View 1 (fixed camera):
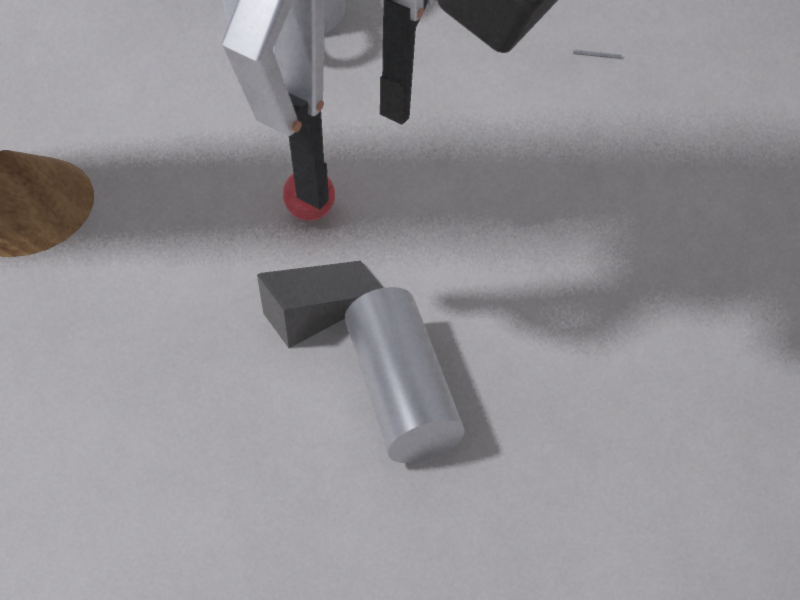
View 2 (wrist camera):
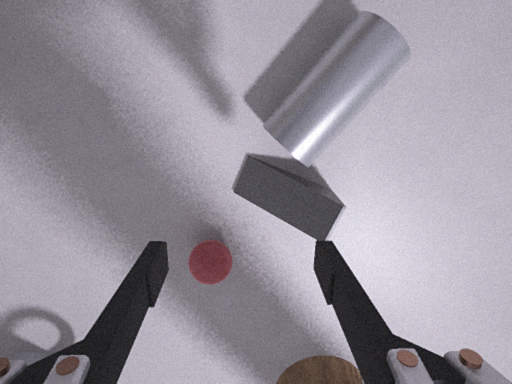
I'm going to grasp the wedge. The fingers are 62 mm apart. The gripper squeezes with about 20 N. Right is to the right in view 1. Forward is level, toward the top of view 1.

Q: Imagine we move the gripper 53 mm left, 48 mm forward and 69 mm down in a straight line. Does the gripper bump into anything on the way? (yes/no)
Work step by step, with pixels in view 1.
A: Path of the gripper's tip: (355, 156) to (266, 182)
Height above the table: 91 mm to 22 mm
Nothing is in the way.
Answer: no
